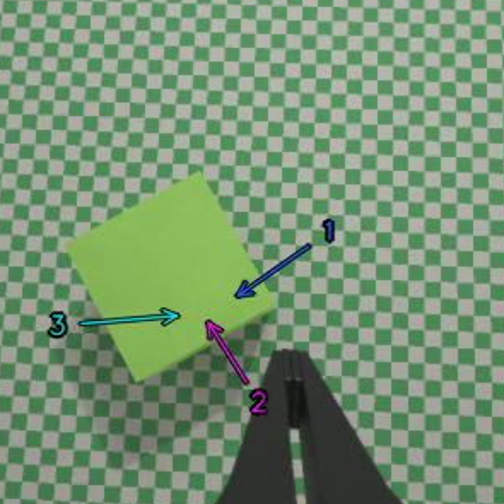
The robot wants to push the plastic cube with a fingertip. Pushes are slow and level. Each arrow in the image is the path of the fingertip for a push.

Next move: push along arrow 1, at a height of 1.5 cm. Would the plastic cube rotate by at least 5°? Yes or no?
Yes
